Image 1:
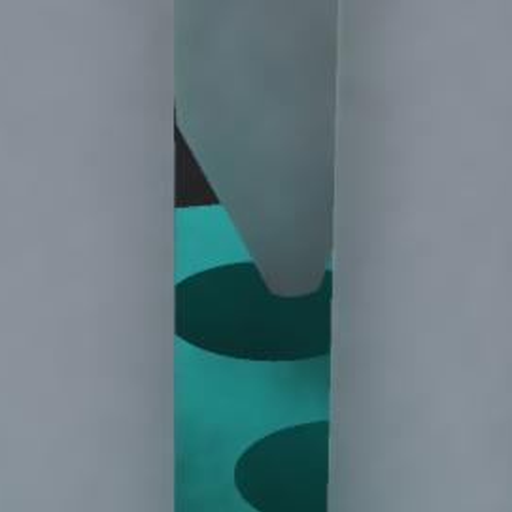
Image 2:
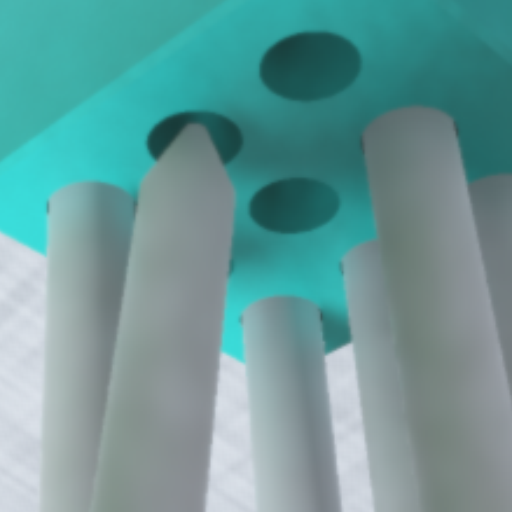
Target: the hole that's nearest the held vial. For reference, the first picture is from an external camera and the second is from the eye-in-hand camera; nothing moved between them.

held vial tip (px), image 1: (294, 286)

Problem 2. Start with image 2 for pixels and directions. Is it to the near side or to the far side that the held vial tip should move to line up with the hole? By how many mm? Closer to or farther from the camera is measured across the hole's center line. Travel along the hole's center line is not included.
far side, 2.3 mm

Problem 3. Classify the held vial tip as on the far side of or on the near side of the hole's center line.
near side

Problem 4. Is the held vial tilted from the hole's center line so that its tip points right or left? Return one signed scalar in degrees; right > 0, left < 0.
+7.4

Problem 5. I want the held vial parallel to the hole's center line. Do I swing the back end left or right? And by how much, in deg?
right, 7.4°
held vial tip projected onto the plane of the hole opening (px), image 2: (195, 129)
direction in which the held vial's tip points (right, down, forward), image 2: [0.13, -0.73, 0.67]
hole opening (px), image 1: (269, 310)
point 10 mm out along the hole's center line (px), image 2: (198, 212)
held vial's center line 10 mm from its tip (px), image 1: (279, 101)

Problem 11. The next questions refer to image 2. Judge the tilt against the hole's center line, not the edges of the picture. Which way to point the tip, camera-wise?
Toward the camera.
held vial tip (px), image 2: (195, 131)
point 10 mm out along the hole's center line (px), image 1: (272, 131)
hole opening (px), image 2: (194, 142)
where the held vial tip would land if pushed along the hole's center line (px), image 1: (294, 292)

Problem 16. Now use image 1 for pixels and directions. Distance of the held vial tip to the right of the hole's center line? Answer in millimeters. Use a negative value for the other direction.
+1.2

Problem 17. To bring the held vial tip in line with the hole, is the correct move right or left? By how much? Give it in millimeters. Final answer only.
left, 1.2 mm
